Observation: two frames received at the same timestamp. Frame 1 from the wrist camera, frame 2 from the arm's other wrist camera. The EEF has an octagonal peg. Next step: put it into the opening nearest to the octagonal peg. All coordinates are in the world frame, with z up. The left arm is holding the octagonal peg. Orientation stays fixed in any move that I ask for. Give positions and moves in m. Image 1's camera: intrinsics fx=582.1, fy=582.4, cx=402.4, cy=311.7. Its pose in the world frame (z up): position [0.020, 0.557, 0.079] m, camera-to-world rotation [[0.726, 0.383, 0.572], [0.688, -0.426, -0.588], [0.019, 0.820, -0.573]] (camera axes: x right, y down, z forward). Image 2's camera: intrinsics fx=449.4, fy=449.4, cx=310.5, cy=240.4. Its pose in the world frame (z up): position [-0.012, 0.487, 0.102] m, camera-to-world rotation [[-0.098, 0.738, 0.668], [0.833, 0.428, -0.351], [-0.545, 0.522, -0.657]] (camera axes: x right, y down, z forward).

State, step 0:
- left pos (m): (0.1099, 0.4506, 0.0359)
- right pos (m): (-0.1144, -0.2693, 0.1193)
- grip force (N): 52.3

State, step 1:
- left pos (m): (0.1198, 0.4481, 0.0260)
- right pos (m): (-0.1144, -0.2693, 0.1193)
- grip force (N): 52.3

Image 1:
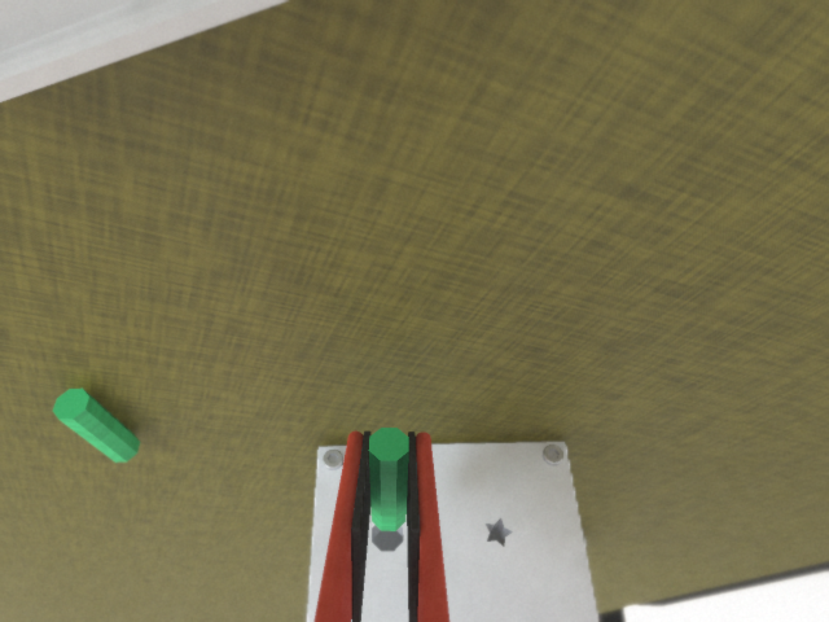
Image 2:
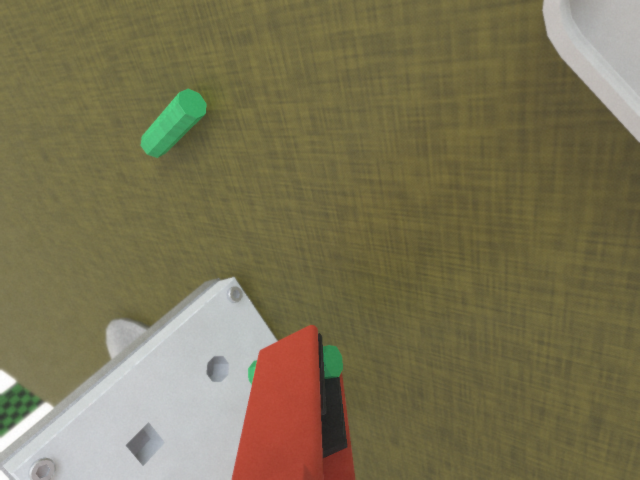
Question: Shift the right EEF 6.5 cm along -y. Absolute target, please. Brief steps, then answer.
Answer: Now at (-0.1144, -0.2693, 0.1193)
Move by (0.0000, -0.0650, 0.0000)
x: -0.1144 + 0.0000 = -0.1144
y: -0.2693 - 0.0650 = -0.3343
z: 0.1193 + 0.0000 = 0.1193
Answer: (-0.1144, -0.3343, 0.1193)
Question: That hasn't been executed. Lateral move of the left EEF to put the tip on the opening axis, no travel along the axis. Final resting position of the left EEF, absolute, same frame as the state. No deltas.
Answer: (0.1189, 0.4472, 0.0243)
